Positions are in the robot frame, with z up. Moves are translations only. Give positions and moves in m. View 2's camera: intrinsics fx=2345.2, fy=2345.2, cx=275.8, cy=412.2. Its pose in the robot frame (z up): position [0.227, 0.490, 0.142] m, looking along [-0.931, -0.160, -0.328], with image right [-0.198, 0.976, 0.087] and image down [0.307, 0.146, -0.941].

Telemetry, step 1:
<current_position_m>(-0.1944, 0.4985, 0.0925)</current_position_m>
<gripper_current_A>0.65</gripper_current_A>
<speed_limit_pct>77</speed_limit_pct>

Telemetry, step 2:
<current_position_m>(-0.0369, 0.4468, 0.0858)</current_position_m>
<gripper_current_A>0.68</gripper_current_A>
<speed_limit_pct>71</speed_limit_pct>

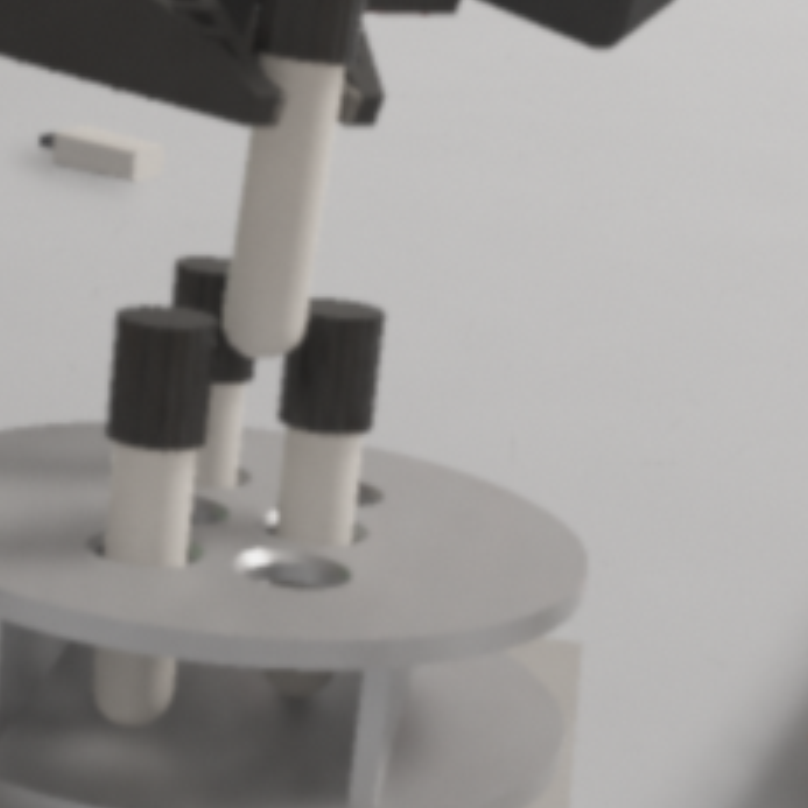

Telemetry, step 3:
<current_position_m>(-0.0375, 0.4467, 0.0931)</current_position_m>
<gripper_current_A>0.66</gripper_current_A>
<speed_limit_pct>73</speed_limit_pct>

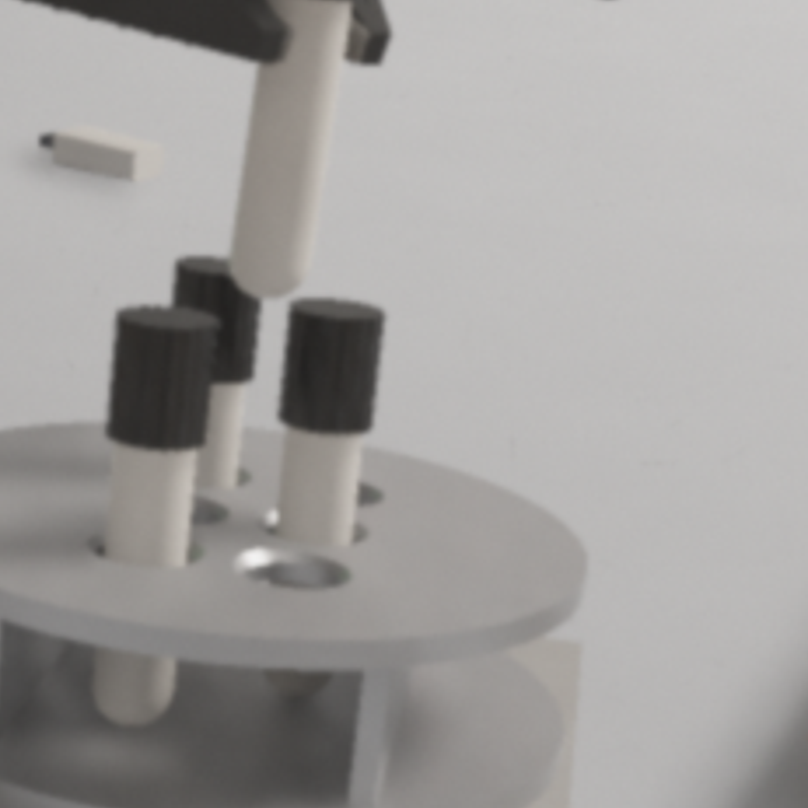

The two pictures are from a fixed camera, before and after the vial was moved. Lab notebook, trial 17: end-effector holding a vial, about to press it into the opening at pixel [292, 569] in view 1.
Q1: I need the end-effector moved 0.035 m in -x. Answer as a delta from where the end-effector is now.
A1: (-0.0350, 0.0000, 0.0000)

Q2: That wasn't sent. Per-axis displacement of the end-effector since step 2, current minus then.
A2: (-0.0006, -0.0001, 0.0073)

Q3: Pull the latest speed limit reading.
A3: 73%

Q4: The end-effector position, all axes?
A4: (-0.0375, 0.4467, 0.0931)
